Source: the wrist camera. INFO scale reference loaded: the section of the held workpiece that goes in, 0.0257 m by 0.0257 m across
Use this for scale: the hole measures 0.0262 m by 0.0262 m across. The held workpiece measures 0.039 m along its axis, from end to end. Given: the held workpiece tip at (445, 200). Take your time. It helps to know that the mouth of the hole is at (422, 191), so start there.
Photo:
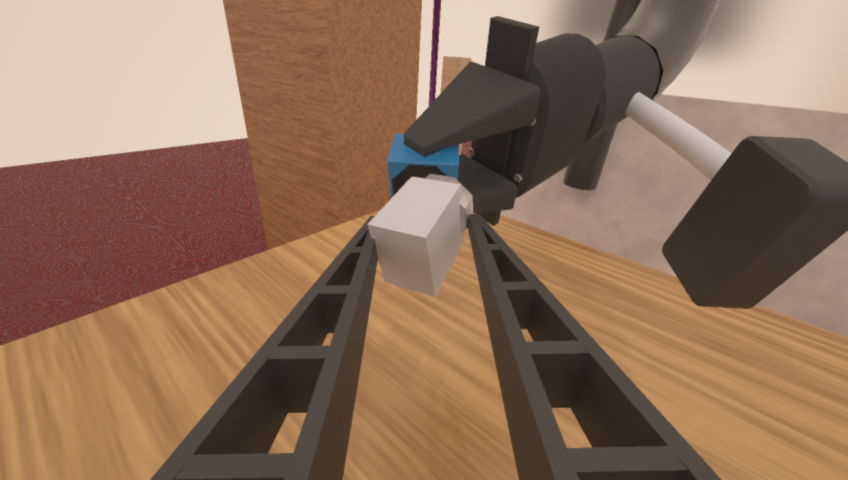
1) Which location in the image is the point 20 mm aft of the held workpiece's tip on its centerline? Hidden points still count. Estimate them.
(425, 229)
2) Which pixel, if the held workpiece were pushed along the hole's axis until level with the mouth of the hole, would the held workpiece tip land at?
(446, 186)
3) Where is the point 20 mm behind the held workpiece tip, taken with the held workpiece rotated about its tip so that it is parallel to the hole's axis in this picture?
(443, 232)
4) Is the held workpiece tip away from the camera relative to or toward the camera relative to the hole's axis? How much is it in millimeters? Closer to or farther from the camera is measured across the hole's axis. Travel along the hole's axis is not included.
4.3 mm toward
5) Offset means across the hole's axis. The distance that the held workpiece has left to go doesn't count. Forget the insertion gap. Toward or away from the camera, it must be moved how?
Away from the camera
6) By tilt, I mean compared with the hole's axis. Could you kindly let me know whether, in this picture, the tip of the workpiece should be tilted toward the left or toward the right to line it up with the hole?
The tip should be tilted toward the left.
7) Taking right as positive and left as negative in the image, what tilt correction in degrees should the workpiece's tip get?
-21°
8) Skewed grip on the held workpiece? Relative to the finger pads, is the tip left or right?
Right
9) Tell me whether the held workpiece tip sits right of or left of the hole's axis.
Right
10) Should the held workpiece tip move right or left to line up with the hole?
Left
